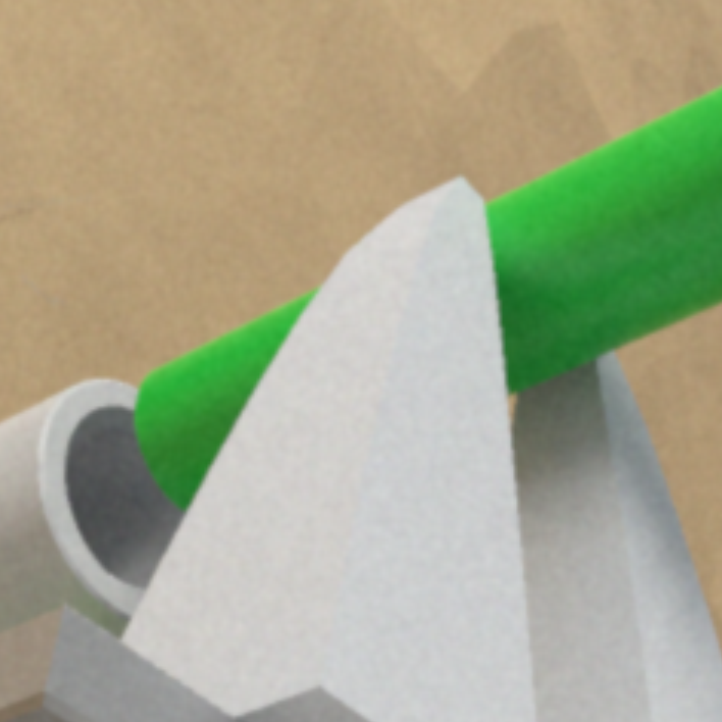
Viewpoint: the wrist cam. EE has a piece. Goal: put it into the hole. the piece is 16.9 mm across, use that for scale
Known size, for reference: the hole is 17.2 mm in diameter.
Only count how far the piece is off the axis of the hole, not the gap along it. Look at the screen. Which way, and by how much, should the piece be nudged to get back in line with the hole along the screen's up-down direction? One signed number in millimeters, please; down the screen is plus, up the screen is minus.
+2.9 mm
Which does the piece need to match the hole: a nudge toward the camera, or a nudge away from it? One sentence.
It needs a nudge toward the camera.
